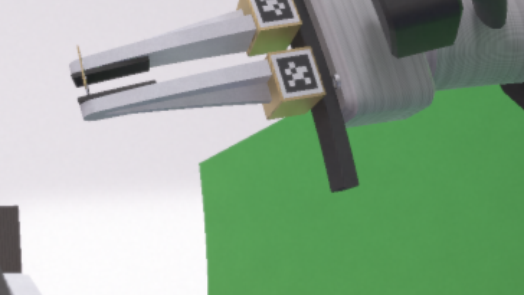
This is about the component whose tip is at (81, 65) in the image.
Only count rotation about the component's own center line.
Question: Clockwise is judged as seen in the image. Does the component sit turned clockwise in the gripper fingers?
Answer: yes
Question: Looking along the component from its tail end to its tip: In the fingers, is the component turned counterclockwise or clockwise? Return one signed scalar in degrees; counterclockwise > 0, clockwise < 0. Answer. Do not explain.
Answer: 5
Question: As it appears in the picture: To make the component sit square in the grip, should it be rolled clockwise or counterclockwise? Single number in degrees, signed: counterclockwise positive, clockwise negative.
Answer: 5
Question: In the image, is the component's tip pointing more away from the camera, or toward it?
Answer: toward
